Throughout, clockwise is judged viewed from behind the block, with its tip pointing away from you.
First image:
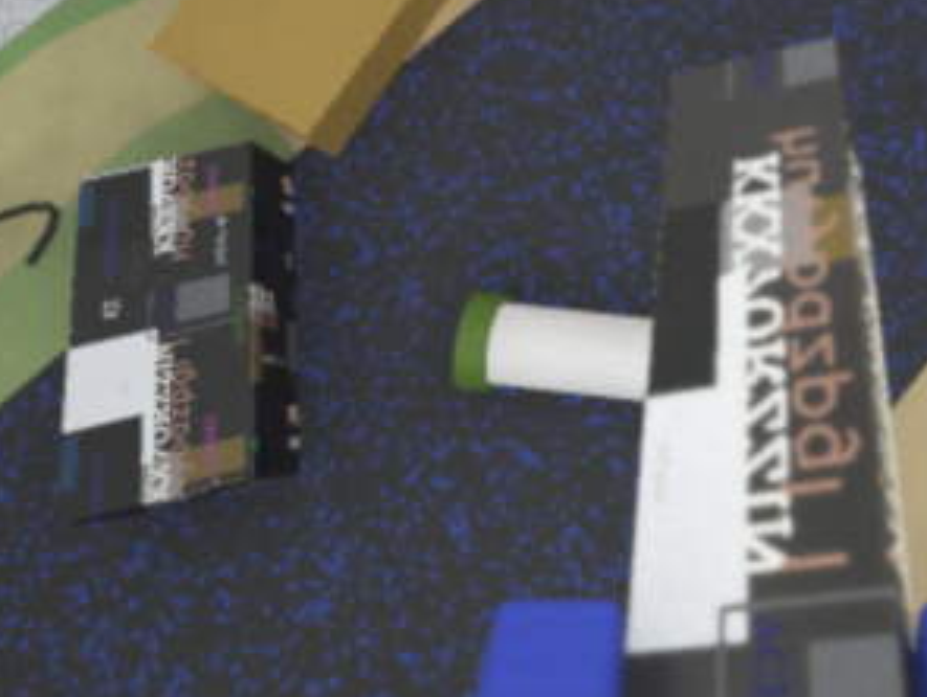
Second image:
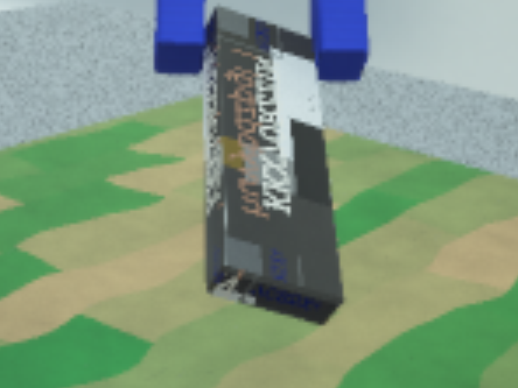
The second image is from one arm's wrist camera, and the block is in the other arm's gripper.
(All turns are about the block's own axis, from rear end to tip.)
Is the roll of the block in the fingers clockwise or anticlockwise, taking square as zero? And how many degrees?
18° anticlockwise

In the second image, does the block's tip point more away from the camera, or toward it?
toward

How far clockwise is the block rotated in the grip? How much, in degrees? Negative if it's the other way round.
-18
